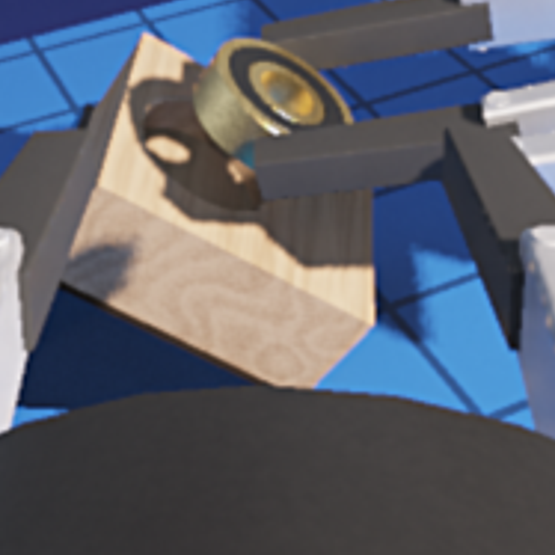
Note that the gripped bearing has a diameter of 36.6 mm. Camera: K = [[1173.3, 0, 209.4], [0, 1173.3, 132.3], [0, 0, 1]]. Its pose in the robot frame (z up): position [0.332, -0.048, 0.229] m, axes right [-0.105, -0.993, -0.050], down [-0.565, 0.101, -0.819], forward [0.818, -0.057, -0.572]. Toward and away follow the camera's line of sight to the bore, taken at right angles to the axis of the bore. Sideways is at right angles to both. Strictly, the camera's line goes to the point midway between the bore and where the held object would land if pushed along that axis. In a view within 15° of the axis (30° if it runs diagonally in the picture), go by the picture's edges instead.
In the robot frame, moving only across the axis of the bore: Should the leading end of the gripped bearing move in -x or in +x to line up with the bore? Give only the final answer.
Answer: +x
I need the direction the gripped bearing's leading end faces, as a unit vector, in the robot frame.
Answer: [0.08, 0.54, -0.84]
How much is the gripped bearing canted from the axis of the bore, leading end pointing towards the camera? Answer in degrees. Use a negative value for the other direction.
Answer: 2.1
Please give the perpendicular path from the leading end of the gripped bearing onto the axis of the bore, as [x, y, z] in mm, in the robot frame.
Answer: [13.7, -0.7, 1.4]
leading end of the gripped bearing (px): [261, 127]
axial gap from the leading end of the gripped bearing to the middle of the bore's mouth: 21.9 mm
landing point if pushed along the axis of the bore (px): [214, 188]
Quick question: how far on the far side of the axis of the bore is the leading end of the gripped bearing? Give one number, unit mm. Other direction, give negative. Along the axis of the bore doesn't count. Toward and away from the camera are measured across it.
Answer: -12.3
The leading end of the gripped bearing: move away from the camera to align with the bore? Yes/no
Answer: yes
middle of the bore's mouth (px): [211, 151]
